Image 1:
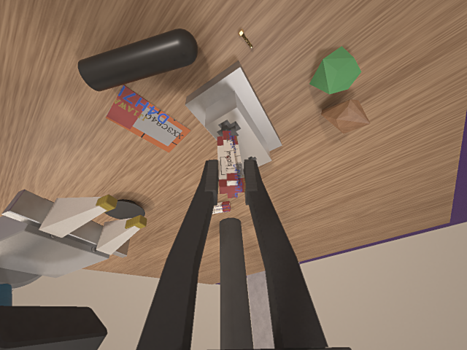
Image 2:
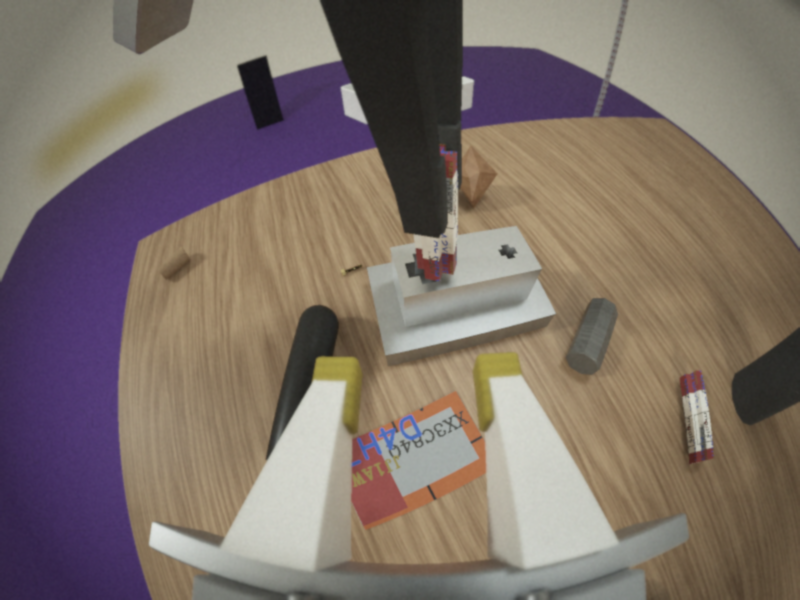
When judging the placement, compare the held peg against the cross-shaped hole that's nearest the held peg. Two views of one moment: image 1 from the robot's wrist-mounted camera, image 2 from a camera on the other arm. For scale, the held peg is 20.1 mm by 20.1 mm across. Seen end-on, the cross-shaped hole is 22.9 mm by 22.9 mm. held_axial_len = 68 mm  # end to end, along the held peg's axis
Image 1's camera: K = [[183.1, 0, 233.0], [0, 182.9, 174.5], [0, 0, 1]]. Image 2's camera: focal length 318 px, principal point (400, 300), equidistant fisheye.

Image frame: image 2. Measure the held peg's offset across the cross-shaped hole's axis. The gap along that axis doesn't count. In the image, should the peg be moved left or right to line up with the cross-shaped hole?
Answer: Left
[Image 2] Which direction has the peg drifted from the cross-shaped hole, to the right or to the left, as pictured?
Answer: It has drifted to the right.
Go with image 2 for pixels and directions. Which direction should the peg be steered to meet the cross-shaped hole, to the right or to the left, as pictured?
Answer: It should be steered to the left.
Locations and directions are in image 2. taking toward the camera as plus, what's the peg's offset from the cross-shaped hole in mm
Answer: +3.8 mm
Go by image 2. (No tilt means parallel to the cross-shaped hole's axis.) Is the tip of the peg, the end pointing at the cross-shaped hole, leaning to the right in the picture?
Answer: Yes
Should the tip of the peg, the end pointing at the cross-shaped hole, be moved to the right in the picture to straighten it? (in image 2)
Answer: No
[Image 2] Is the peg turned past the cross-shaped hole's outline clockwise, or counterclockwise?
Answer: clockwise
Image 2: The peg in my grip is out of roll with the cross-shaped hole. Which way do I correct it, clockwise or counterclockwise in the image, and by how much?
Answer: Counterclockwise, by 32°.
